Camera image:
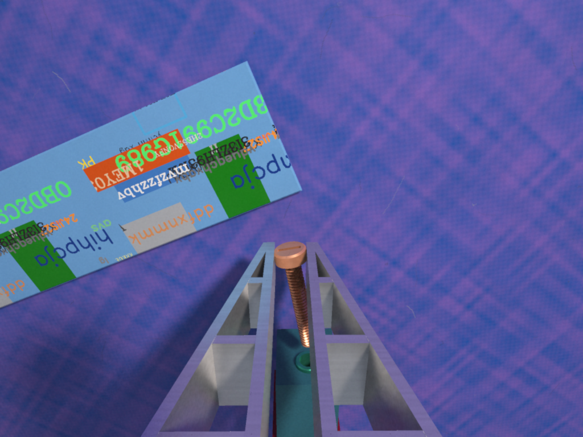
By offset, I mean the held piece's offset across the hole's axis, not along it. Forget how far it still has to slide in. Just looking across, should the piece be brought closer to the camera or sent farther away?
closer
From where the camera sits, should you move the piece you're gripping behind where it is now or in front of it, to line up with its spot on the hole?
In front
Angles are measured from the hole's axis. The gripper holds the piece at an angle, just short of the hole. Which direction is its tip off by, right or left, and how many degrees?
Right, 10 degrees
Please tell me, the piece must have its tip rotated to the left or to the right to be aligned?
To the left.
